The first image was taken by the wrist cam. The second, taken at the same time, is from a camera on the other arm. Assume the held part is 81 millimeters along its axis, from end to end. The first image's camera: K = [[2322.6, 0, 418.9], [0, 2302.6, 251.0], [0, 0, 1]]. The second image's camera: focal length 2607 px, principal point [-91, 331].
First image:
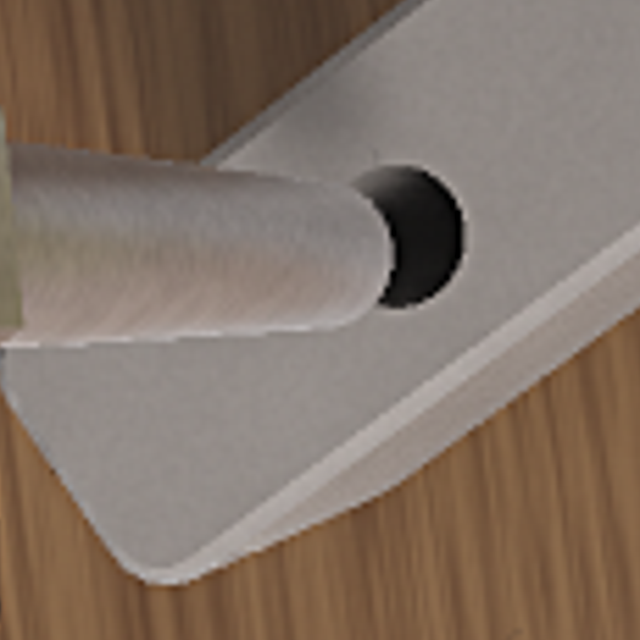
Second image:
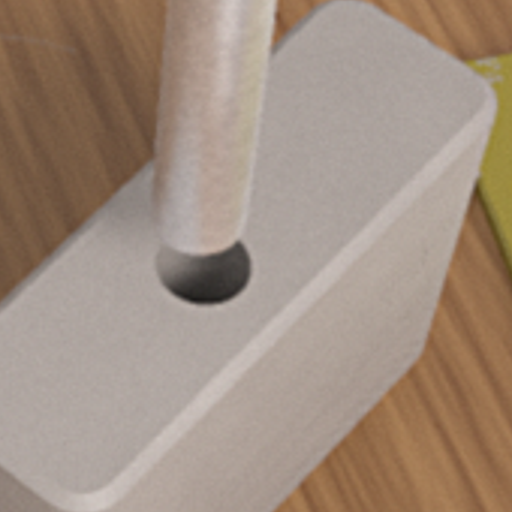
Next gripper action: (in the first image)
Swing the held part's rear end 2 deg toward the bottom of the picture, pivoting on its tip. Move the held part 0.1 cm toward the top of the picture and 0.2 cm to the near side. Then guide it straight in.
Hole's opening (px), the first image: [394, 236]
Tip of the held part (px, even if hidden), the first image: [324, 255]
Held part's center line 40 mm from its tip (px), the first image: [81, 246]
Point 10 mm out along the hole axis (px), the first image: [355, 239]
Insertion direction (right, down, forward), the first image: [0.26, -0.03, 0.96]
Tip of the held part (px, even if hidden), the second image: [197, 219]
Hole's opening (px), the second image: [203, 265]
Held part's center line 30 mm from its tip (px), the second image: [218, 32]
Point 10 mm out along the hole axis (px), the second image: [212, 212]
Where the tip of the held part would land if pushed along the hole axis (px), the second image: [188, 276]
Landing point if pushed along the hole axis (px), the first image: [369, 251]
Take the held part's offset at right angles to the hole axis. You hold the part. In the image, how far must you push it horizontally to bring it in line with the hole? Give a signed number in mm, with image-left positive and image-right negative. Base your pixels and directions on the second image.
-1 mm
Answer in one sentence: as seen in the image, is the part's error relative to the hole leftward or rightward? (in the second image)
Its error is leftward.
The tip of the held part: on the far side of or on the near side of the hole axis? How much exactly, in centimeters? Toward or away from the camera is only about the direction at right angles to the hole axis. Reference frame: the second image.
Near side, 0.2 cm
